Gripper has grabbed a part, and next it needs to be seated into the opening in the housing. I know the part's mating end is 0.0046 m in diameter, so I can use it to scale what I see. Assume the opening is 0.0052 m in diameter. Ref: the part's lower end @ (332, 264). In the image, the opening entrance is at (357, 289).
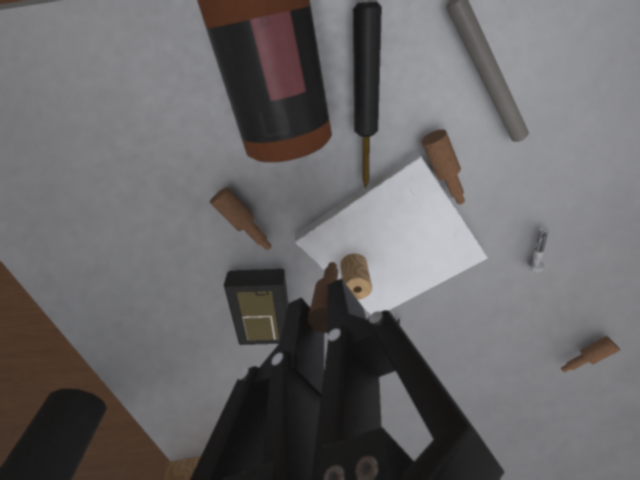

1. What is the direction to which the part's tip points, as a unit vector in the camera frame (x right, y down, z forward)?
[0.11, -0.43, 0.89]
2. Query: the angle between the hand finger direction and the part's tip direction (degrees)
7
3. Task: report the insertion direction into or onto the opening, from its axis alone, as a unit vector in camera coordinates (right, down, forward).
[-0.02, -0.56, 0.82]
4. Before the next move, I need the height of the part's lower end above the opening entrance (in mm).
6
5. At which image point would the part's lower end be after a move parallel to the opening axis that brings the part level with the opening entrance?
(332, 257)
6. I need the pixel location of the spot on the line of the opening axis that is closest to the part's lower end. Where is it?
(358, 297)
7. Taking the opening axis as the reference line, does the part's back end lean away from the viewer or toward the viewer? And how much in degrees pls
10° toward
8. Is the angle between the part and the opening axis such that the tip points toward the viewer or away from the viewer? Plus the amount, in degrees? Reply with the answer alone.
10° away
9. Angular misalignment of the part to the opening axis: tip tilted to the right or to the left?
Right
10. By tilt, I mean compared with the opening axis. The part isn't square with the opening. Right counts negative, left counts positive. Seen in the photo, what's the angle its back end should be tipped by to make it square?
-7°
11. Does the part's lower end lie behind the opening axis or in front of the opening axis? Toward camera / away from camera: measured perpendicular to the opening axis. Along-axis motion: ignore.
In front
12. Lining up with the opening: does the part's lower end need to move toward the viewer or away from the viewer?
Away
